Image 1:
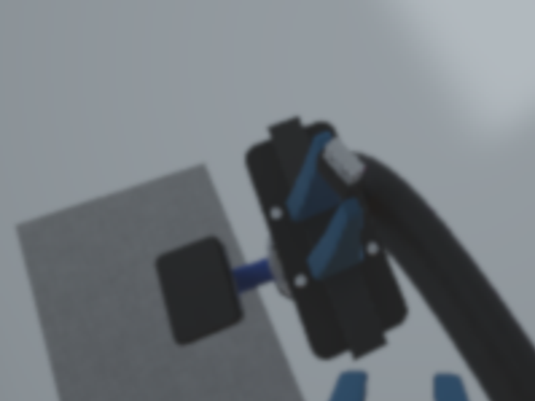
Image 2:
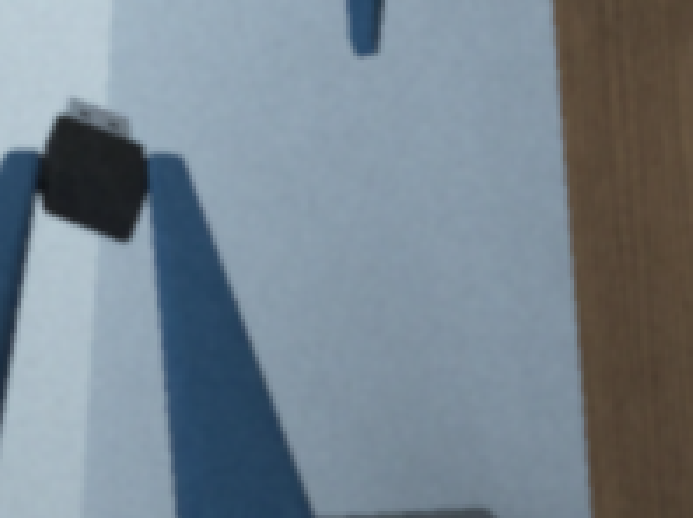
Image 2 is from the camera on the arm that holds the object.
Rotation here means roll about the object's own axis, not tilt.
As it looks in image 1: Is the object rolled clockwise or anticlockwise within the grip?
Anticlockwise
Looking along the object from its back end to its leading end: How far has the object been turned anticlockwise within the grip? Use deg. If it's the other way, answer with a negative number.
-19
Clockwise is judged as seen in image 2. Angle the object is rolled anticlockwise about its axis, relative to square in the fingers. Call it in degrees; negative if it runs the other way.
-19
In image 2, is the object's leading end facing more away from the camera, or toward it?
Away
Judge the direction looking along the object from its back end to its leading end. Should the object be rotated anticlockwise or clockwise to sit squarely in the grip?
Anticlockwise
